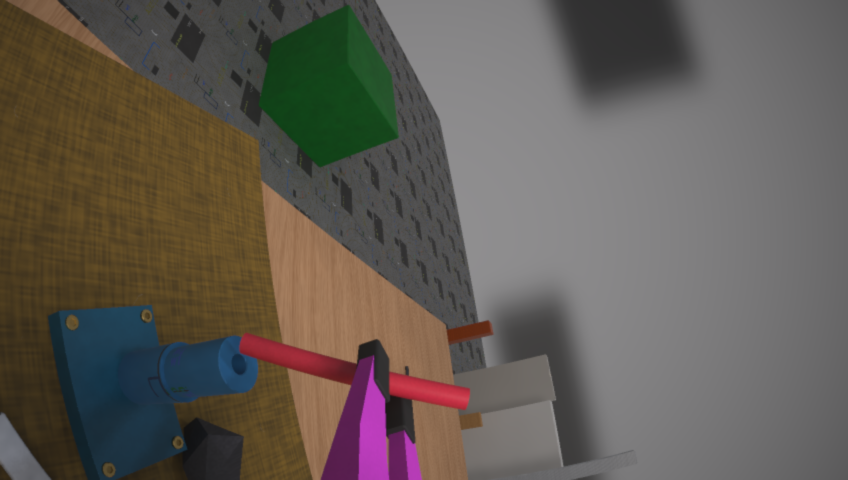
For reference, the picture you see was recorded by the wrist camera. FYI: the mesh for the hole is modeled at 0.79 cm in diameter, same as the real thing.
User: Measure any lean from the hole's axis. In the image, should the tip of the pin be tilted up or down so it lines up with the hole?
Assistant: down
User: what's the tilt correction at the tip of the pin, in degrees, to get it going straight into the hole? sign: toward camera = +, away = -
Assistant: -20°
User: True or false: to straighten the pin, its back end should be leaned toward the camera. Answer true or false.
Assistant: true
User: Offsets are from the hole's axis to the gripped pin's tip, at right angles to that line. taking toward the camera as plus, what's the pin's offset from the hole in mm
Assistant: +7.6 mm
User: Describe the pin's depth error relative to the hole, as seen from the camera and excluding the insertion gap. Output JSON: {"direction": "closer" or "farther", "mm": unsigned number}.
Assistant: {"direction": "closer", "mm": 7.6}
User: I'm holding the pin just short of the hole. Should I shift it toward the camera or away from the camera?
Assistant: I should shift it away from the camera.
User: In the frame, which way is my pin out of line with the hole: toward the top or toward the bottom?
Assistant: top
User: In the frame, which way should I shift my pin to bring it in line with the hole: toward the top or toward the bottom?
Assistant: bottom
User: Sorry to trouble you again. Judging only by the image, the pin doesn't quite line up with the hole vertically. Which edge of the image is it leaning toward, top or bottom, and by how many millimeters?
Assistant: Top, 7.1 mm
